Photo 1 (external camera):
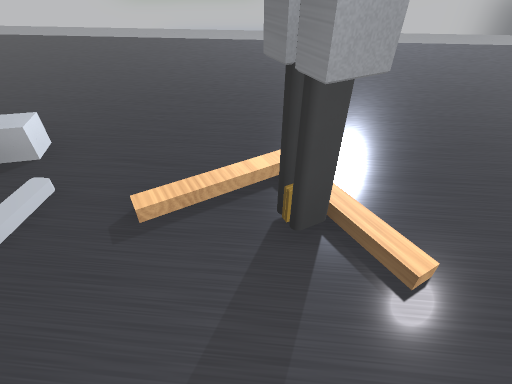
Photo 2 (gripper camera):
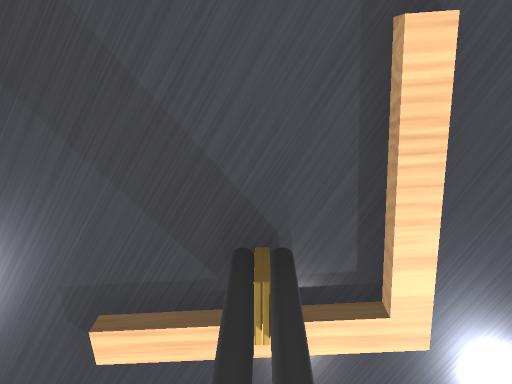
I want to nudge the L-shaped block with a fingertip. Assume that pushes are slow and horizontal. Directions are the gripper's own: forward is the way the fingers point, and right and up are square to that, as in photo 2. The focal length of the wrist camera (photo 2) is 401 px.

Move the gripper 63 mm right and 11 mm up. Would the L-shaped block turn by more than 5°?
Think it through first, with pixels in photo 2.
The push goes from (262, 275) to (440, 249).
In photo 2, it goes mostly right.
The center of mass is at (323, 269).
The push's line passes through the center of mass.
Pushing right, through the center of mass, slides it with almost no turn.
Answer: No.
